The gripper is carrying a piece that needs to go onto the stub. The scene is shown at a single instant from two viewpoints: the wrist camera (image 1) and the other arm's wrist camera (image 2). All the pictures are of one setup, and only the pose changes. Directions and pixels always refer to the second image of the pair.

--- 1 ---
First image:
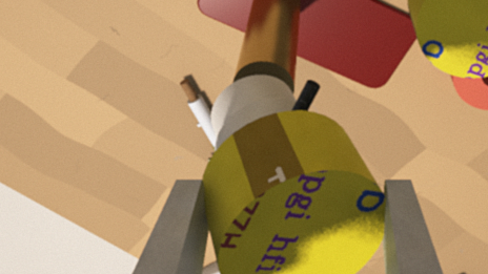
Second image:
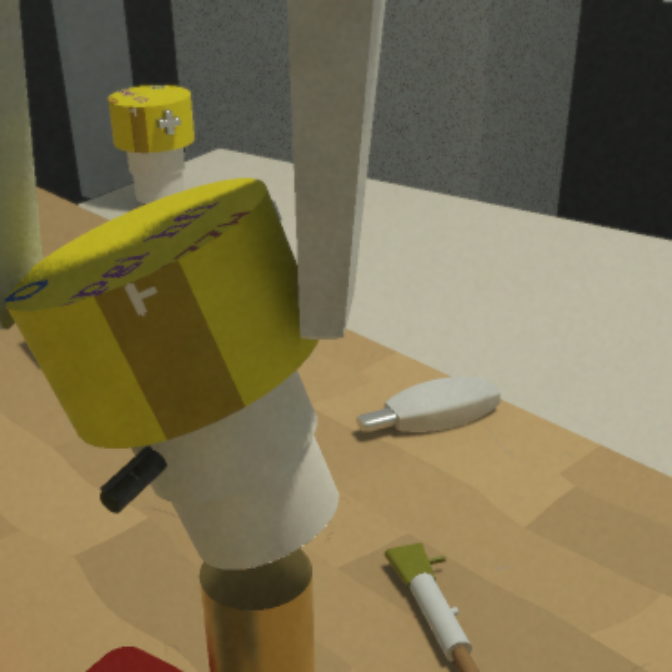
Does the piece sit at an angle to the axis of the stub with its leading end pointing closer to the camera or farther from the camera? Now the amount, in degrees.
closer, 6 degrees

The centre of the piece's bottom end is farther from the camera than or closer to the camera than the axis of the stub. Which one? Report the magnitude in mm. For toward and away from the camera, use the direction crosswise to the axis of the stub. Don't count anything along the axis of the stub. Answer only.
farther, 1 mm

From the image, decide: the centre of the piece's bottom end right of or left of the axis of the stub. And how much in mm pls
right, 2 mm

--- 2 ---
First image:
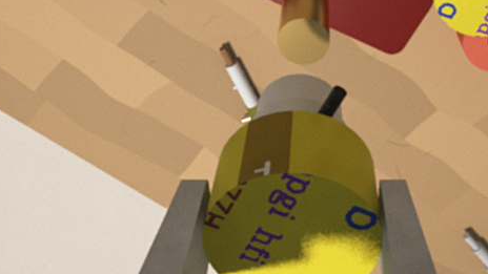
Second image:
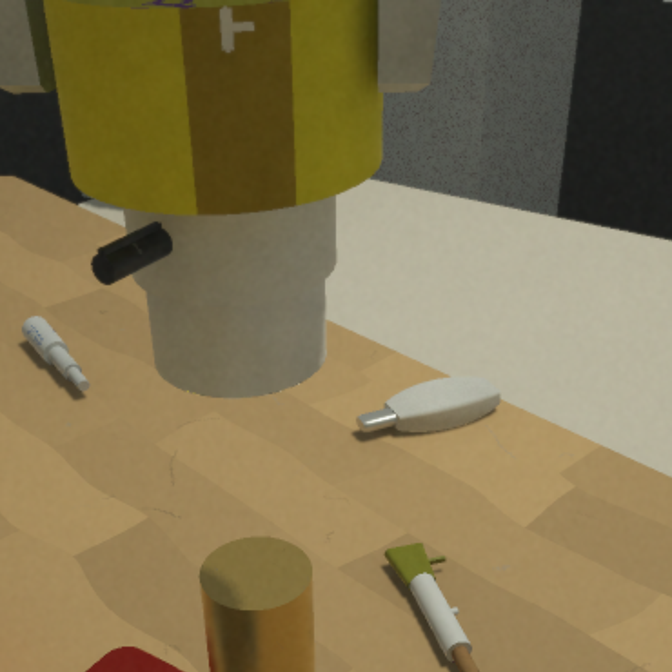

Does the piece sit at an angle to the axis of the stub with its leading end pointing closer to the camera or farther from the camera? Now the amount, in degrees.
0 degrees

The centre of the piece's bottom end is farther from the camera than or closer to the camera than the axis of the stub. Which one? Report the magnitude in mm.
0 mm

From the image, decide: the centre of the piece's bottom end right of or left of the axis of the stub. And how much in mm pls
0 mm
